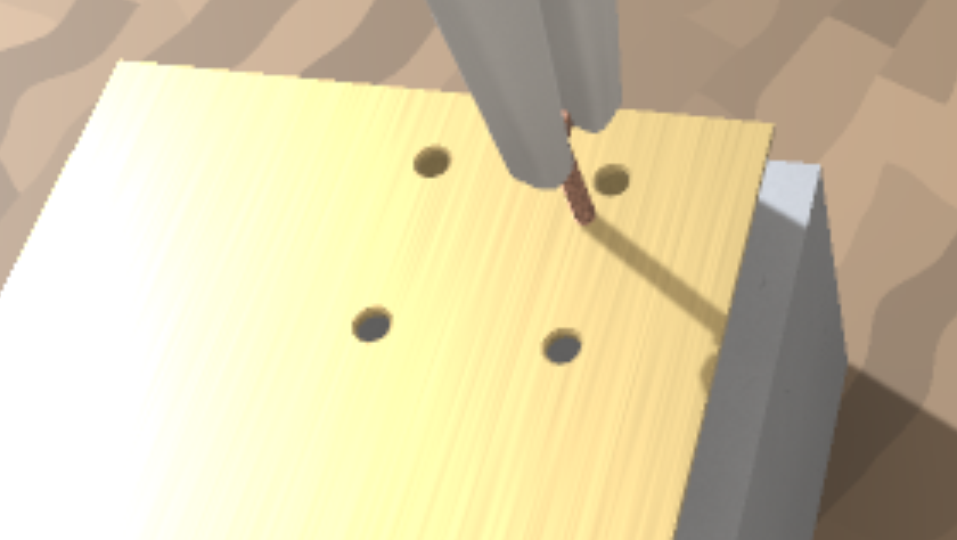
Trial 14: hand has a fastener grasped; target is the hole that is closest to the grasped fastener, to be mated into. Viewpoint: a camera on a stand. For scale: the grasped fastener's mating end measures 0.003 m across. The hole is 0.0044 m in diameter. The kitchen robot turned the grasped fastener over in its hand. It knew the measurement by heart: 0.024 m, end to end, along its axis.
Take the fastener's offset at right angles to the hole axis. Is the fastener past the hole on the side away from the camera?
No

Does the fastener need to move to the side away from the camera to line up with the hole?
Yes

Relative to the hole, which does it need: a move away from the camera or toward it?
away

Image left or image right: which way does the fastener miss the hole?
Image left

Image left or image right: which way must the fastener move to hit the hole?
Image right

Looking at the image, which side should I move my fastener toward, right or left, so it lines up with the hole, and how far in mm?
Right, 4.5 mm
